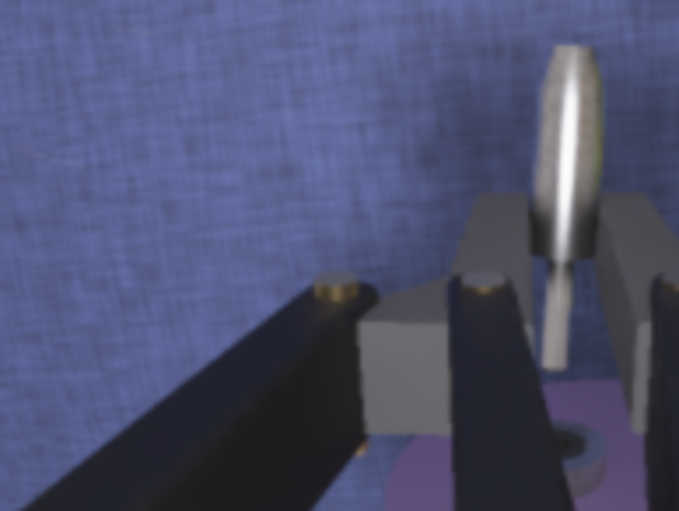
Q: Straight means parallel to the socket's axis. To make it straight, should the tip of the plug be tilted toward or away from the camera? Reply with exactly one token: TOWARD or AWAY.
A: AWAY
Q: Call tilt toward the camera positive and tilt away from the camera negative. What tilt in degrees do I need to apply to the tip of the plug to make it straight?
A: -6°
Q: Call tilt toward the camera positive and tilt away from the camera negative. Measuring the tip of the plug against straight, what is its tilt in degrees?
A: +6°
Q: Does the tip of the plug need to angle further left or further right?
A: Further right
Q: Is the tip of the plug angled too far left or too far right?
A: Too far left
